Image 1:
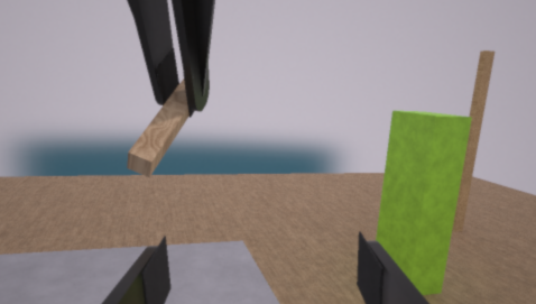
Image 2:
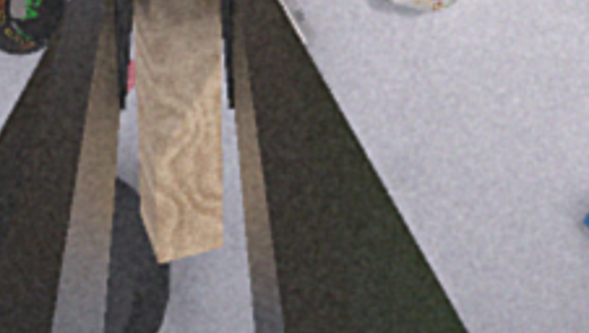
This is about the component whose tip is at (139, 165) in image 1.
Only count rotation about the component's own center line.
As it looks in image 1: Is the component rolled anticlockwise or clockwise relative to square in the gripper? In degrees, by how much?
17° clockwise

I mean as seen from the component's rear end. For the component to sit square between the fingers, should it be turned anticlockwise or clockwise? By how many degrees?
17° clockwise

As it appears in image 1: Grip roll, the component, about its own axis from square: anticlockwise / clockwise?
Clockwise

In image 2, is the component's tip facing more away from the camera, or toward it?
Away

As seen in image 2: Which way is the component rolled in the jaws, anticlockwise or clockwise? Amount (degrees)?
17° anticlockwise
